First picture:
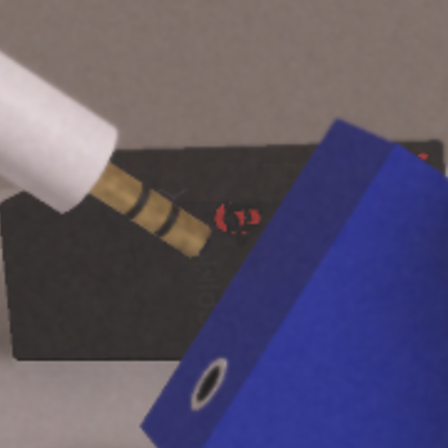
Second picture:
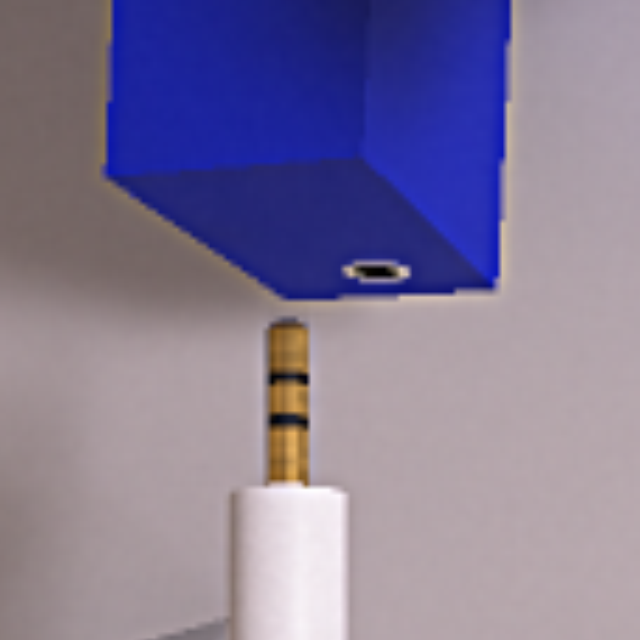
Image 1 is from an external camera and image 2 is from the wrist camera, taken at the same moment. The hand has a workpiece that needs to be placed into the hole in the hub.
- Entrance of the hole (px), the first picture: (208, 384)
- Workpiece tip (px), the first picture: (203, 244)
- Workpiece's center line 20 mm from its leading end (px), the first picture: (35, 136)
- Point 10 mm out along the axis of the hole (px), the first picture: (123, 333)
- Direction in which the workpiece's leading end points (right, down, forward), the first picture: [0.78, 0.50, 0.36]
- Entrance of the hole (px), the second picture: (376, 271)
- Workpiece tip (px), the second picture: (287, 324)
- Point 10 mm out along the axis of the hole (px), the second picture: (371, 387)
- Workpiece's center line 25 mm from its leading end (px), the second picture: (287, 631)
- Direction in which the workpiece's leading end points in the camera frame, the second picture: [0.00, -1.00, 0.03]
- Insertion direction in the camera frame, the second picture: [0.05, -1.00, -0.01]
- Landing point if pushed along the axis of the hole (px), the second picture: (291, 238)
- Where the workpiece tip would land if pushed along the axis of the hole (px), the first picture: (260, 280)
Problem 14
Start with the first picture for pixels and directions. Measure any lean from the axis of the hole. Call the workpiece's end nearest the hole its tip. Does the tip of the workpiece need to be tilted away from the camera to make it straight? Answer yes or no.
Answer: no
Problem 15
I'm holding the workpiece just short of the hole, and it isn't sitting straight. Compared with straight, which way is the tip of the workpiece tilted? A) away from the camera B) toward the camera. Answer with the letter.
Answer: A
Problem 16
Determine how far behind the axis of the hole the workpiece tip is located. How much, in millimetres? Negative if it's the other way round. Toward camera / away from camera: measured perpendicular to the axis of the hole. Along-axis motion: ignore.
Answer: 3.0
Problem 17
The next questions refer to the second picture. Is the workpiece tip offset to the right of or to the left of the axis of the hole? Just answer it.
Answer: Left
